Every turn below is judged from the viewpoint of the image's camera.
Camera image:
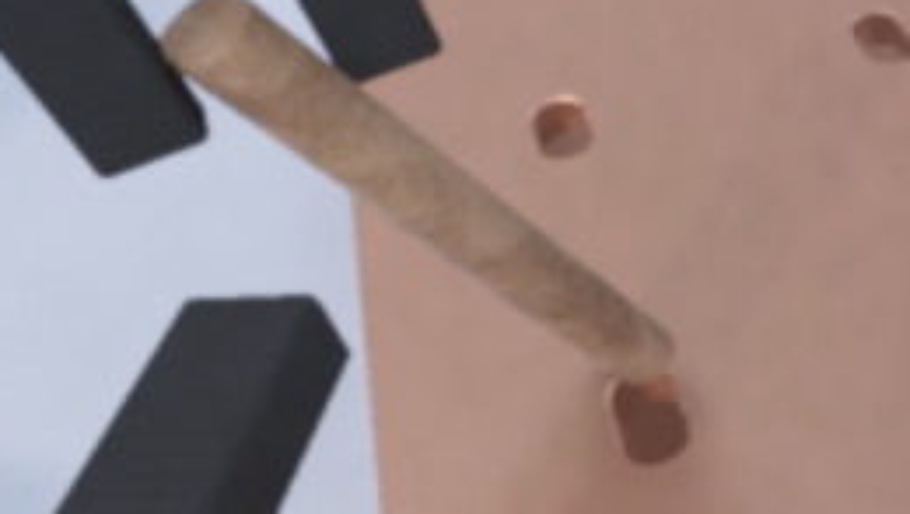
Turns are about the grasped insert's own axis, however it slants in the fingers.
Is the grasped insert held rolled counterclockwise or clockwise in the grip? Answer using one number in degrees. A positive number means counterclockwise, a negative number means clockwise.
23
